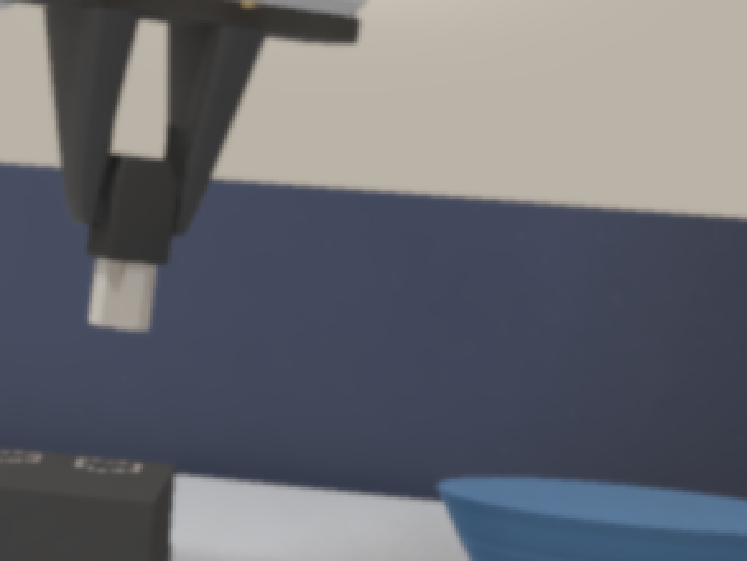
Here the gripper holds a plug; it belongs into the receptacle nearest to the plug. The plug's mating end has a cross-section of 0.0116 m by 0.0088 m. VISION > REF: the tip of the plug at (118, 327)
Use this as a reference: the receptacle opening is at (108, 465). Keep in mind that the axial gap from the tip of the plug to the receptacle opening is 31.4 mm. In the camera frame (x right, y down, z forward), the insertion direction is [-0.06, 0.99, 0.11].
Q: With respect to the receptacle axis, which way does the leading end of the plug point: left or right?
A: Left

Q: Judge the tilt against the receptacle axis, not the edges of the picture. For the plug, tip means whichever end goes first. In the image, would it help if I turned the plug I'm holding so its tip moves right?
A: Yes

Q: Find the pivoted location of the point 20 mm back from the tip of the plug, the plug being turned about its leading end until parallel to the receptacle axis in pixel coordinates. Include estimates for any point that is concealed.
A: (124, 238)

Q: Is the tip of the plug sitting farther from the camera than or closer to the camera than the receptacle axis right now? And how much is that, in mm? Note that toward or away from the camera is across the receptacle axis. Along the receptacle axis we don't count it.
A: Can't tell exactly from this view: somewhere between 12.0 mm closer and 2.0 mm farther. I'd look again from closer, or from another side.

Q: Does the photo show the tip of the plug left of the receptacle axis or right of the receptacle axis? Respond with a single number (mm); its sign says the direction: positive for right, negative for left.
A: 0.1

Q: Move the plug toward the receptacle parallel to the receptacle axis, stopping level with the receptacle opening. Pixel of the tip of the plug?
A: (108, 465)

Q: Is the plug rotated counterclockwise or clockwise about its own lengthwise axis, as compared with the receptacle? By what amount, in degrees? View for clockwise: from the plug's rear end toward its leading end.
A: 30° counterclockwise

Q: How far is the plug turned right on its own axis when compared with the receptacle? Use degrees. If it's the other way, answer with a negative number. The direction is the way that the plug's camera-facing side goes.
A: 30

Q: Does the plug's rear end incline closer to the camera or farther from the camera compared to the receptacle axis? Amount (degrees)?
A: 4° farther

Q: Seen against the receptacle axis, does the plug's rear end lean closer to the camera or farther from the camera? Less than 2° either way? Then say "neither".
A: Farther
